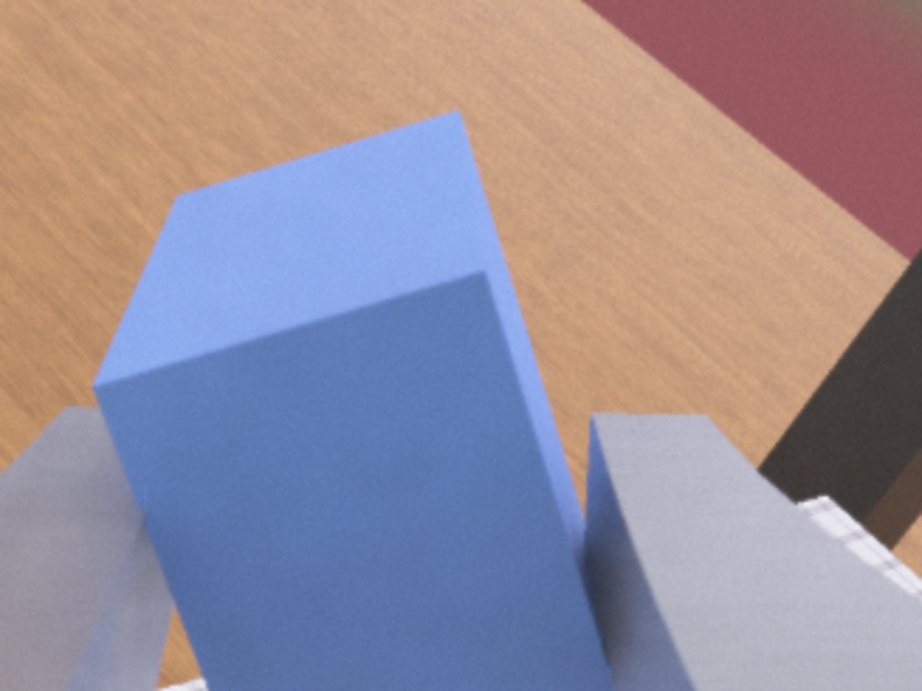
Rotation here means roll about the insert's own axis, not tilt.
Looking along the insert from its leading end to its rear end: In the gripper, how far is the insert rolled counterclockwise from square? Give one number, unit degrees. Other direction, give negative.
-18

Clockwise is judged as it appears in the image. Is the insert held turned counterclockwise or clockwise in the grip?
Counterclockwise

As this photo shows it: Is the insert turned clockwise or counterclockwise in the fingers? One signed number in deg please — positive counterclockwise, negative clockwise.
+18

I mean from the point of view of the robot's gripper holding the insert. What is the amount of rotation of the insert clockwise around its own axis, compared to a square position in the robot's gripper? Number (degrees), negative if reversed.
-18
